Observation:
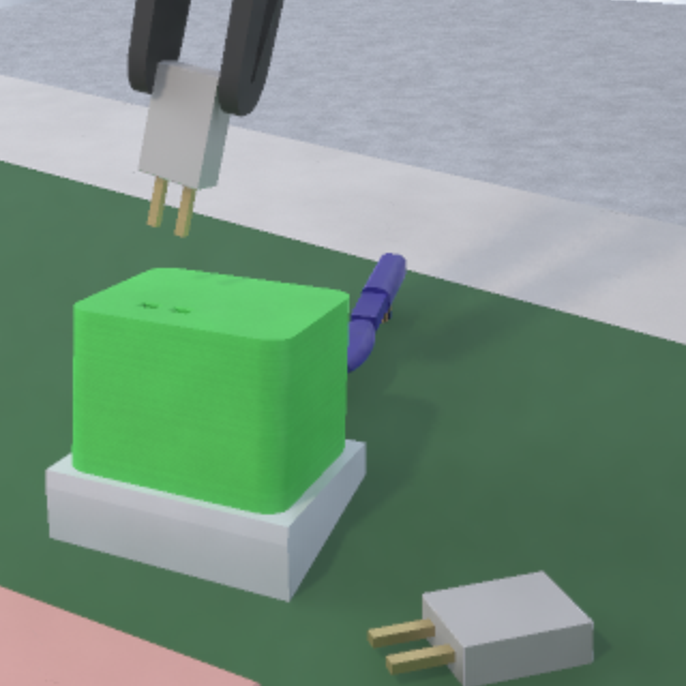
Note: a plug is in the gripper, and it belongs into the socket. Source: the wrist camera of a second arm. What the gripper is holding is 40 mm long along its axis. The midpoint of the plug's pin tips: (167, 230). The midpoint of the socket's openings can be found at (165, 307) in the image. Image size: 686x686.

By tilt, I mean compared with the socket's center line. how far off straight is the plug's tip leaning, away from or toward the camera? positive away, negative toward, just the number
+4°
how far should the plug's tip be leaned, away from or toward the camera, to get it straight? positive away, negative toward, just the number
-4°
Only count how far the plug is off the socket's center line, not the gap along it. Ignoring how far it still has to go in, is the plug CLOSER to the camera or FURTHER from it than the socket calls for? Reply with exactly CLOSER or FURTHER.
FURTHER
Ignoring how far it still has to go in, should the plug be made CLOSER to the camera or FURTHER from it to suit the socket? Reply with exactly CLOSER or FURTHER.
CLOSER
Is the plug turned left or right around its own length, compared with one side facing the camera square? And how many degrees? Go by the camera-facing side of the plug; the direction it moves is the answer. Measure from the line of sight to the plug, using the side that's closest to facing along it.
30° left
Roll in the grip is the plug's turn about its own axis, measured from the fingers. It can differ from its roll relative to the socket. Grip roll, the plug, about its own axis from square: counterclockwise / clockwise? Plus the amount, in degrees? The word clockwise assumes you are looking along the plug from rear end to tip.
12° clockwise
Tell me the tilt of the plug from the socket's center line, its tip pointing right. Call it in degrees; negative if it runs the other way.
-9
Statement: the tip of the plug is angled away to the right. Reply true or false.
false
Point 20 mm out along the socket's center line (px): (167, 222)
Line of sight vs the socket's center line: 75°
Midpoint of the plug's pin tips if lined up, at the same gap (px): (166, 240)
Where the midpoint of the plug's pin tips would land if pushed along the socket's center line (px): (166, 294)
